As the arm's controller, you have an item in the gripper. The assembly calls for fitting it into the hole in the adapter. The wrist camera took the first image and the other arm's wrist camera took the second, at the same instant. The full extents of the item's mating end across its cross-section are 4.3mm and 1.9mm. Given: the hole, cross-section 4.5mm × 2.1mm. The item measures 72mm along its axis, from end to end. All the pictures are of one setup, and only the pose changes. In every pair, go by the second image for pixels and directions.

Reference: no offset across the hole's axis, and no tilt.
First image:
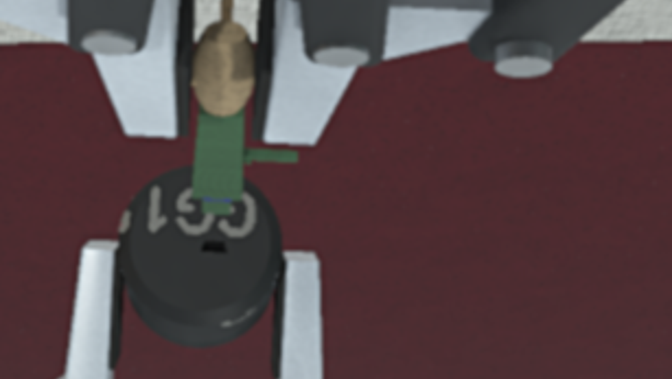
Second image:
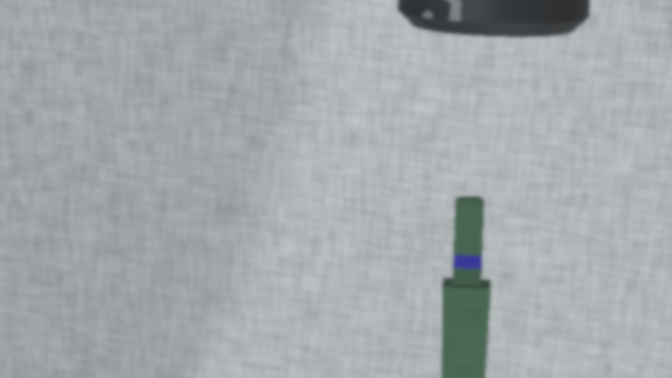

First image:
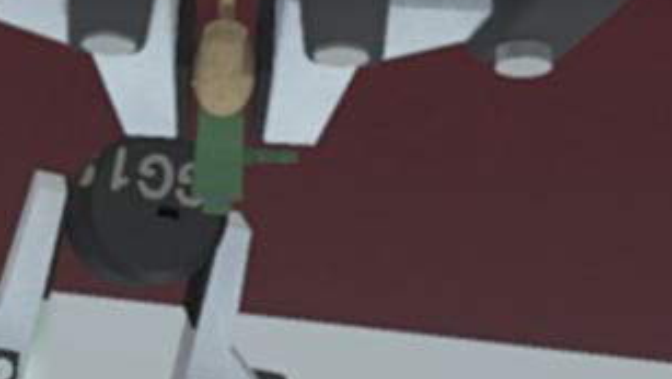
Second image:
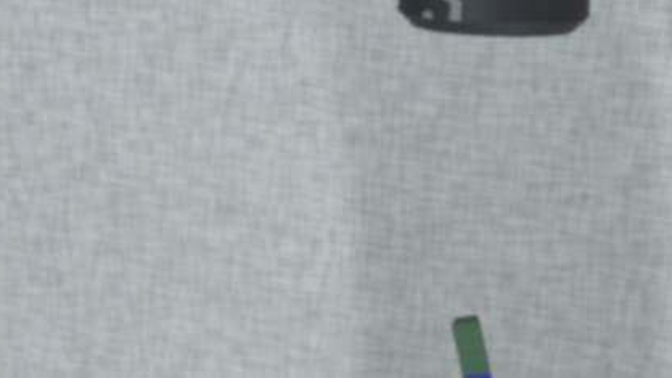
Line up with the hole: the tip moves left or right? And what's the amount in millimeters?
0.0 mm
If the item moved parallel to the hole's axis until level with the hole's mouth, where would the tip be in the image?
(476, 29)

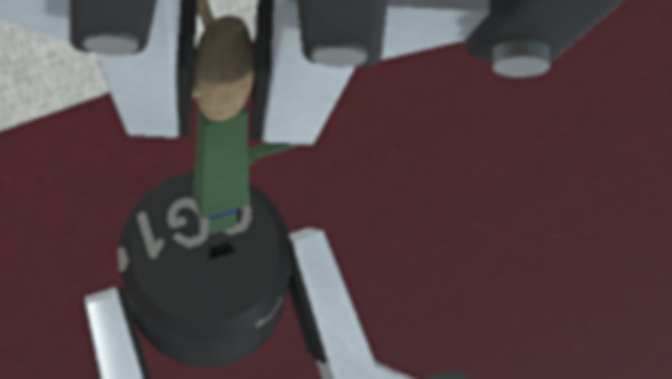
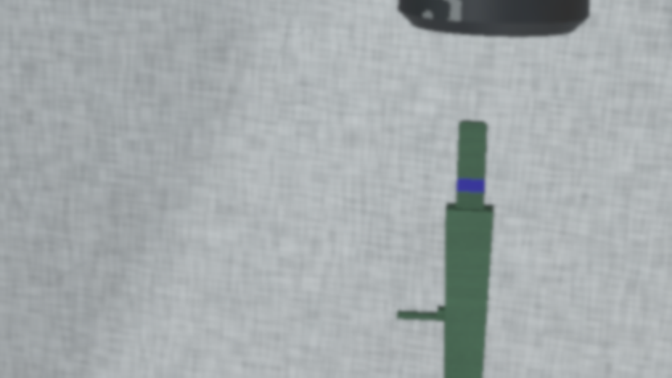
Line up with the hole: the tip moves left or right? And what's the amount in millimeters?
Left, 0.1 mm
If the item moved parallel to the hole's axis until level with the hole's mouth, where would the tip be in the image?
(476, 27)

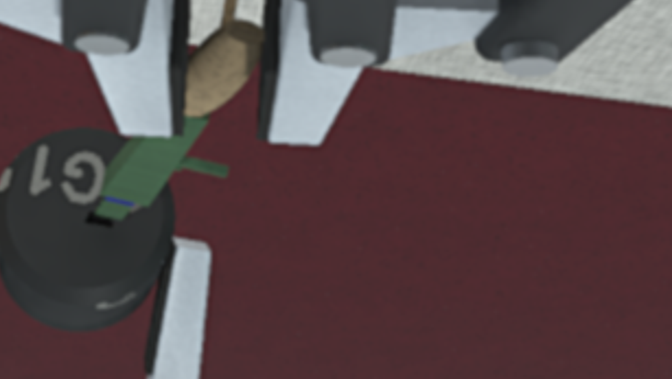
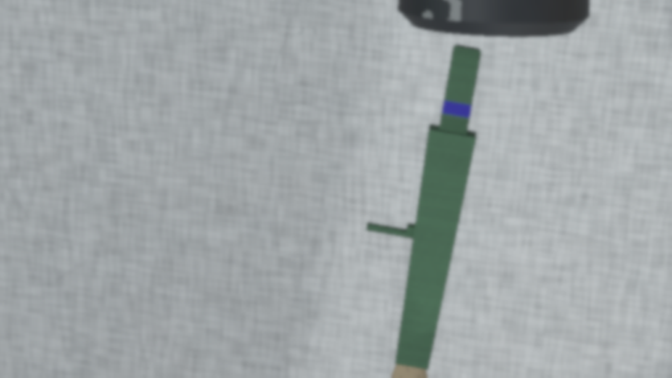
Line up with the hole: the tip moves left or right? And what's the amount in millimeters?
Right, 1.1 mm
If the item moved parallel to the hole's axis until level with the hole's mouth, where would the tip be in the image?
(468, 26)

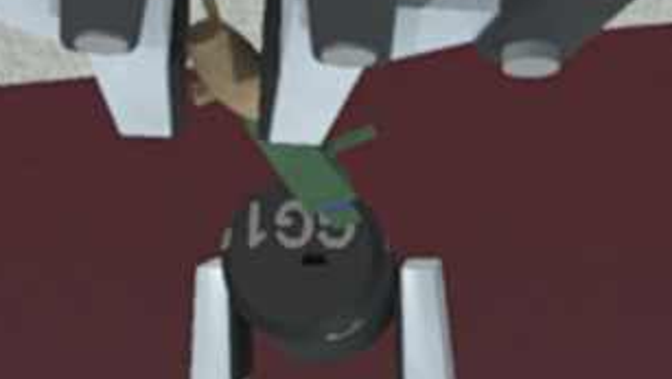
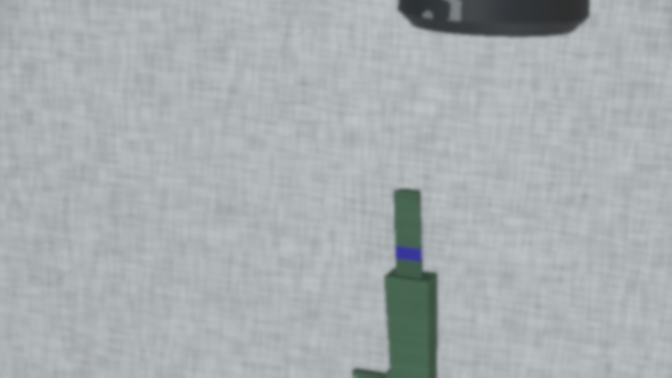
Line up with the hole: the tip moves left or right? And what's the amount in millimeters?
Right, 9.2 mm
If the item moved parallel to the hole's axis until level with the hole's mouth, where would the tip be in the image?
(414, 24)
